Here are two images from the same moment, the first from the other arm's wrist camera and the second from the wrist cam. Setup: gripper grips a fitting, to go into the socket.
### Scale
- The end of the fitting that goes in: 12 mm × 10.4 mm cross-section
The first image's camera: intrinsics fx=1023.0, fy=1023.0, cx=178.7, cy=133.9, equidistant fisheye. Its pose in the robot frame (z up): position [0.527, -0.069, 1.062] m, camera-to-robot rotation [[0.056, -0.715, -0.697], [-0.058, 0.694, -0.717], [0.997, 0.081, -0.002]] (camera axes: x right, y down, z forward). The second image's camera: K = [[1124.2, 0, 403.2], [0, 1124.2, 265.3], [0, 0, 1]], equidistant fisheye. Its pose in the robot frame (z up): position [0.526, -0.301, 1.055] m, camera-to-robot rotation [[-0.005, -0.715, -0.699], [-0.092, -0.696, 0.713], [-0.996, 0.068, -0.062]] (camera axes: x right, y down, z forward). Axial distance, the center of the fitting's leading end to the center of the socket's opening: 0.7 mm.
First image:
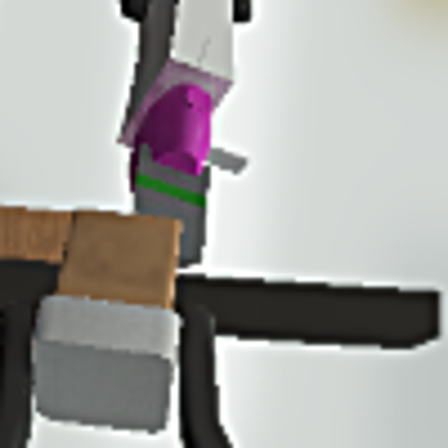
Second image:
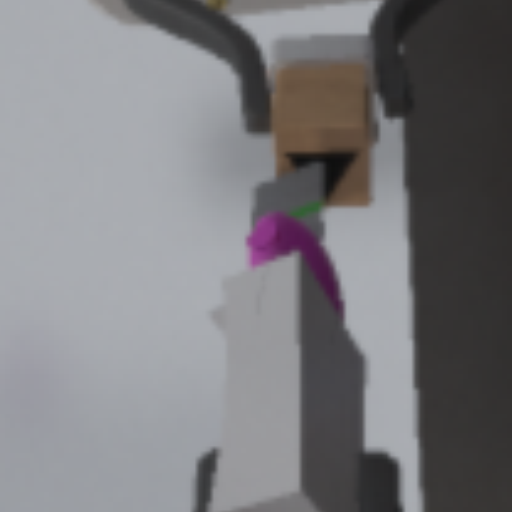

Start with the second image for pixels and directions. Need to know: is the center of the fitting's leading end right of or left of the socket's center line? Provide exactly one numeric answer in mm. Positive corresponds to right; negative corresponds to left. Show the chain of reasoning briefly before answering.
Leading end at [296, 188], socket at [323, 169]
Gap along the axis ≈ 0.7 mm
Pushed straight in, it lands at [296, 185]
Its miss has a component of 26.8 px left
Scale that way ≈ 6.26 px/mm
Offset = 26.8 / 6.26 = 4.3 mm
Answer: -4.3
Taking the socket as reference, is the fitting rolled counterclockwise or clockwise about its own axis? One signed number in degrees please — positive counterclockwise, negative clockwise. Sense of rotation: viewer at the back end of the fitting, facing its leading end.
21
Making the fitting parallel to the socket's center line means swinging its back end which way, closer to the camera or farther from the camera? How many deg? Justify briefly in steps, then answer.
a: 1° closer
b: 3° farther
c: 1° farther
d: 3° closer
If it were straight, the fitting would be seen about 40° from end-on
It's seen about 37° from end-on
Its back end leans 40 - 37 = 3° closer to the camera, so its leading end points farther from the camera
Answer: b
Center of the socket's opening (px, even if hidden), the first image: [125, 249]
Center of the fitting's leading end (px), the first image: [156, 263]
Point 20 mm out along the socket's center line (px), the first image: [142, 152]
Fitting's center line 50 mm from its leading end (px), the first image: [182, 36]
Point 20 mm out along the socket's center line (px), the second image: [323, 256]
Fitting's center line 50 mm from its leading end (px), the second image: [297, 427]
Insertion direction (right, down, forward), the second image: [-0.05, -0.70, 0.71]
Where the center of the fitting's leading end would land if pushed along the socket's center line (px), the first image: [155, 266]
